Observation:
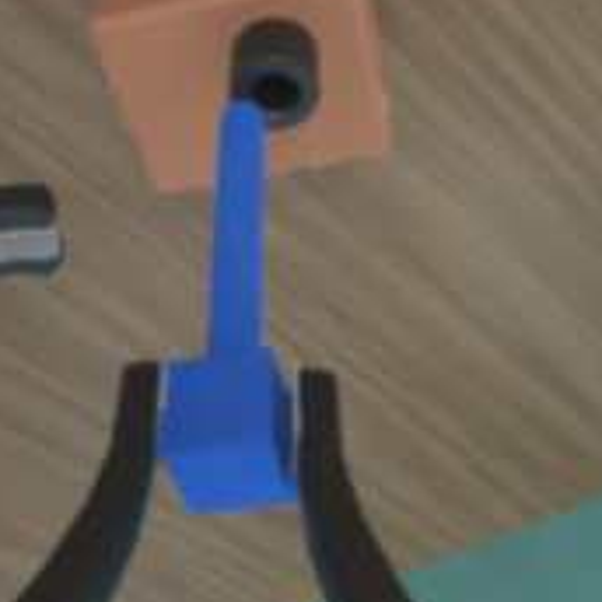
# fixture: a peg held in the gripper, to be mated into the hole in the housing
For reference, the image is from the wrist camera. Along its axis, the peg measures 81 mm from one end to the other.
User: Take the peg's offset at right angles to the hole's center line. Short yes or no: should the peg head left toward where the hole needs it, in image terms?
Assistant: No
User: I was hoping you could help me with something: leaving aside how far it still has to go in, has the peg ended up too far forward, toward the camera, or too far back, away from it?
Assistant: back
